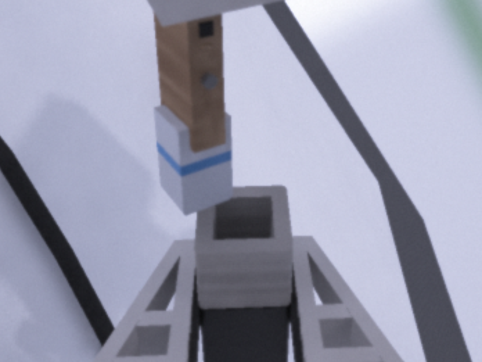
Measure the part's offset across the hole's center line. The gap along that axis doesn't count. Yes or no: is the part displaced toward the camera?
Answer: No
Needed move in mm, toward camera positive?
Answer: 1 mm
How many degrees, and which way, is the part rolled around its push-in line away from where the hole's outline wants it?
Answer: 30° counterclockwise.
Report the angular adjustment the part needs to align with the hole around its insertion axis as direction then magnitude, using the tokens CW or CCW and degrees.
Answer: CW 30
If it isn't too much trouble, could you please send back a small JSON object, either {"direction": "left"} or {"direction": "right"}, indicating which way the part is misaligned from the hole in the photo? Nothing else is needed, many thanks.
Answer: {"direction": "left"}
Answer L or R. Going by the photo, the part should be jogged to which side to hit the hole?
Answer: R
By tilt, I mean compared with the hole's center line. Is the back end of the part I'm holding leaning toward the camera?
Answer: No.
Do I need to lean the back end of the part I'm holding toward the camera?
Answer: Yes.
